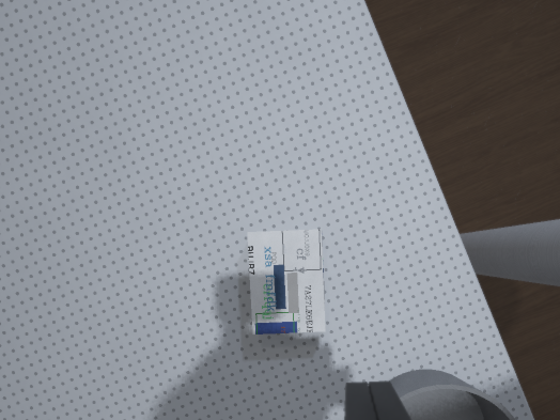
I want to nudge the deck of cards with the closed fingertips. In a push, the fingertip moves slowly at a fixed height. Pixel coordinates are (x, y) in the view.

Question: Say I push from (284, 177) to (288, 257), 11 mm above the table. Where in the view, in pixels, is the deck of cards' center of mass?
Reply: (288, 281)

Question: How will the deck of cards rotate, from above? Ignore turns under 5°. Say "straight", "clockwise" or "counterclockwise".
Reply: straight
